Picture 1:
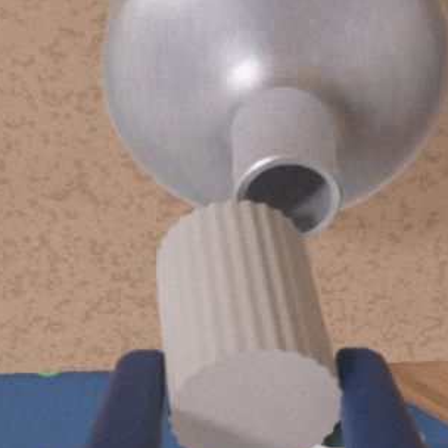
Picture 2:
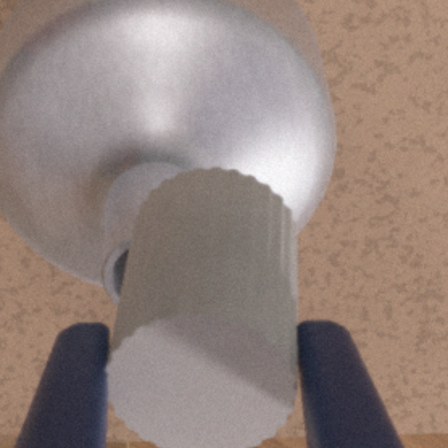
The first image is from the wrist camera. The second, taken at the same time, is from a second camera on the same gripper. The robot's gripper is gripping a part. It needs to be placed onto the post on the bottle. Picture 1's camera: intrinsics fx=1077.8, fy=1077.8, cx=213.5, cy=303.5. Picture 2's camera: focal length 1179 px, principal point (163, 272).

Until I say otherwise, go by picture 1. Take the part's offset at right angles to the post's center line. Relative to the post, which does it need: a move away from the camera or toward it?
toward
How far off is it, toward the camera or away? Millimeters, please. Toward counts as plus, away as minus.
-8.3 mm
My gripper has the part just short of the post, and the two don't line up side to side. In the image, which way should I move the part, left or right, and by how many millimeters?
Right, 8.5 mm
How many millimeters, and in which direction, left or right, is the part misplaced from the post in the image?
8.5 mm, left
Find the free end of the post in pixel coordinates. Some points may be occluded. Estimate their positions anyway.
(288, 201)
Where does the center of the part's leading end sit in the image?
(231, 261)
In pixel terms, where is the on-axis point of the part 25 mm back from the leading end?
(251, 385)
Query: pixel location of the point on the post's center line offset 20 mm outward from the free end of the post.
(296, 294)
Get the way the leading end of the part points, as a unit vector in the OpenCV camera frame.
[-0.09, -0.66, 0.75]
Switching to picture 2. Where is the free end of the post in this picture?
(156, 277)
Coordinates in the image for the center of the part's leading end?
(215, 236)
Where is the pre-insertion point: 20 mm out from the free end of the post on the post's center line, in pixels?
(155, 374)
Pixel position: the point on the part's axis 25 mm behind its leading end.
(203, 361)
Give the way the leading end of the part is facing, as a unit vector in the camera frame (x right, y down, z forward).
[0.09, -0.60, 0.79]
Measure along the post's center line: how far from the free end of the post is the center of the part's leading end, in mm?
2.5 mm
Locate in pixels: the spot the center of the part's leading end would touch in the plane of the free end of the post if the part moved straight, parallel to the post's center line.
(214, 225)
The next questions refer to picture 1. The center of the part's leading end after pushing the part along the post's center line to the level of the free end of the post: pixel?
(231, 250)
